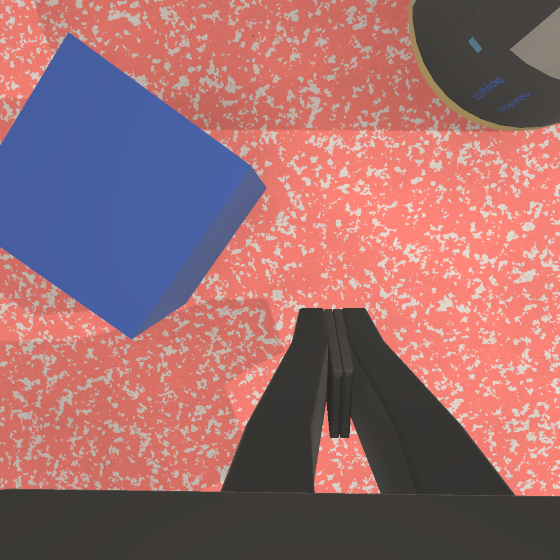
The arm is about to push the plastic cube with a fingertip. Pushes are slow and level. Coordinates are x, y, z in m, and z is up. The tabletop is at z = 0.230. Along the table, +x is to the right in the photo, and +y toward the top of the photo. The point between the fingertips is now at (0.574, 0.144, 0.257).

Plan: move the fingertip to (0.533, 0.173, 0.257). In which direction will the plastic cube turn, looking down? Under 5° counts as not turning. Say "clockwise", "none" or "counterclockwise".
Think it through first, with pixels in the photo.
The push goes from (331, 338) to (189, 236).
In the photo, it goes mostly left.
The center of mass is at (140, 199).
The push's line passes through the center of mass.
Pushing left, through the center of mass, slides it with almost no turn.
Answer: none
